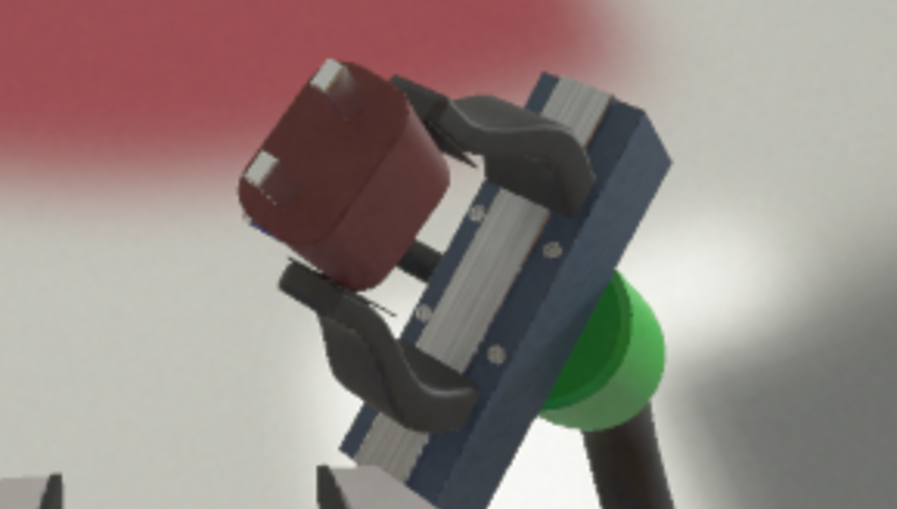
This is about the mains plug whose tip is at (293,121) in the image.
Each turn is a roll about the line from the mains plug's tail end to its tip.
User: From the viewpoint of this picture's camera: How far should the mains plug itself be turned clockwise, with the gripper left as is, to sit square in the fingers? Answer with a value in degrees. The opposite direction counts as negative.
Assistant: -5
